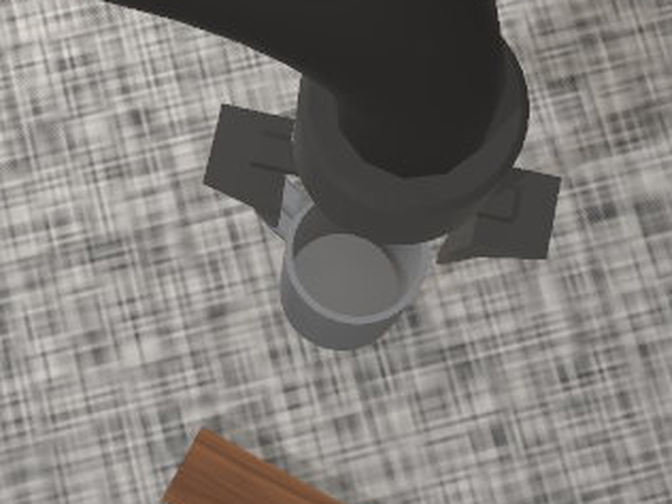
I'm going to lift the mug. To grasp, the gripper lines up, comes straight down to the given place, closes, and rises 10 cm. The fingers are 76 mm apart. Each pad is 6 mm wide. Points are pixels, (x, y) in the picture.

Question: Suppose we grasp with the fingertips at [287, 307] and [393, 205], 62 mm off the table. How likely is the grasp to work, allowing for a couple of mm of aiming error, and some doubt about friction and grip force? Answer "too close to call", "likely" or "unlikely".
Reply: likely
